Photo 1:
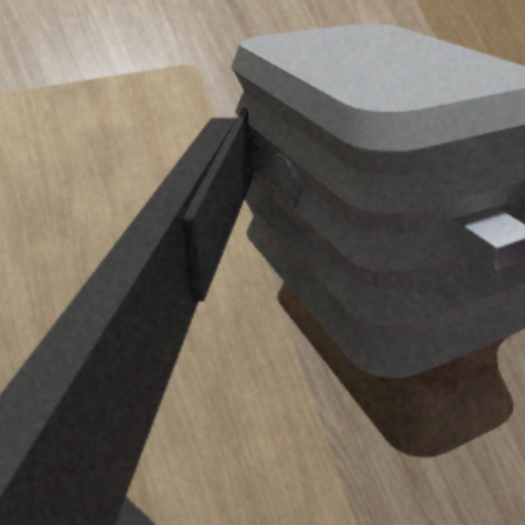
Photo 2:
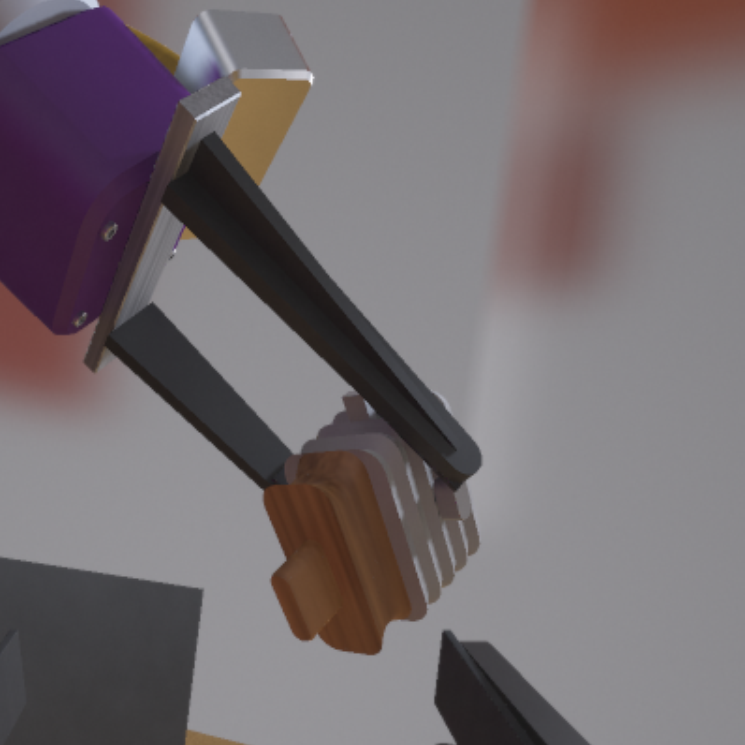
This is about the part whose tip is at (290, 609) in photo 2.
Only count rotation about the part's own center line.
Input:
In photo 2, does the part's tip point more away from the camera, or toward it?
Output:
toward
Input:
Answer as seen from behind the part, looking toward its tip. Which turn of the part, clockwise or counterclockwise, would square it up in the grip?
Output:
clockwise
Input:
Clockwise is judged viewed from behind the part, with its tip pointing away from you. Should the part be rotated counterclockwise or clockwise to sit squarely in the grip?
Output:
clockwise
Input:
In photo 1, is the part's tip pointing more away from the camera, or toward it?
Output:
away
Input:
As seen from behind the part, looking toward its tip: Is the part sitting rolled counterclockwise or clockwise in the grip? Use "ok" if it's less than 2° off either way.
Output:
counterclockwise
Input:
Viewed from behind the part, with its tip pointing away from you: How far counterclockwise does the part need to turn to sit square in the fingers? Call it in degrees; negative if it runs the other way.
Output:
-31
